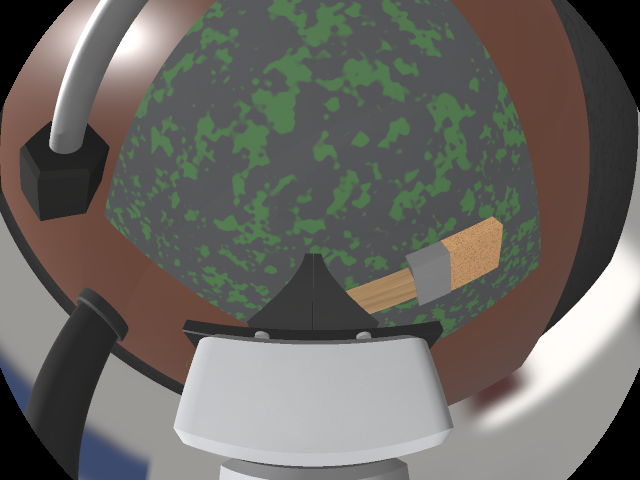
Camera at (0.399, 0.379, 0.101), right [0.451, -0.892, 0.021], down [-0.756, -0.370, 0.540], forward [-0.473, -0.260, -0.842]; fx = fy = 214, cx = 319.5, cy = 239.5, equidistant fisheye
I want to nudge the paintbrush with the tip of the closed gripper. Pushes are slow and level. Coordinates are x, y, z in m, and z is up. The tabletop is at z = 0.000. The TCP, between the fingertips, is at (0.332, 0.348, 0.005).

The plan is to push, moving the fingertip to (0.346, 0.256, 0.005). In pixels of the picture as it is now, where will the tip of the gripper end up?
(435, 285)

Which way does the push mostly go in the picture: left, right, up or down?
right

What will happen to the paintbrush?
It slides along with almost no turn.

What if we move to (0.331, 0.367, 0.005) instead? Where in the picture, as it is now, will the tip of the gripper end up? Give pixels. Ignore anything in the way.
(280, 246)

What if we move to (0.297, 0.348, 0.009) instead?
(289, 299)

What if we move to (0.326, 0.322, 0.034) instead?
(351, 317)

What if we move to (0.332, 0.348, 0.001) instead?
(313, 253)
